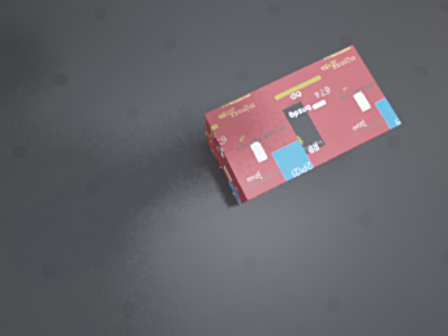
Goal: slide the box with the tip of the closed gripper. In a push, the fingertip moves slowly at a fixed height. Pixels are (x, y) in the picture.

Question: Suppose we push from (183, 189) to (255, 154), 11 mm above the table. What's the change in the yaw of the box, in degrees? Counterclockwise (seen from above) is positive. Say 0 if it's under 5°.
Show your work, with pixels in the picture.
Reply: In the picture, it goes mostly right.
The center of mass is at (289, 133). Projected to the push's height, it's at (283, 140).
The push's line passes through the center of mass.
Pushing right, through the center of mass, slides it with almost no turn.
Answer: 0
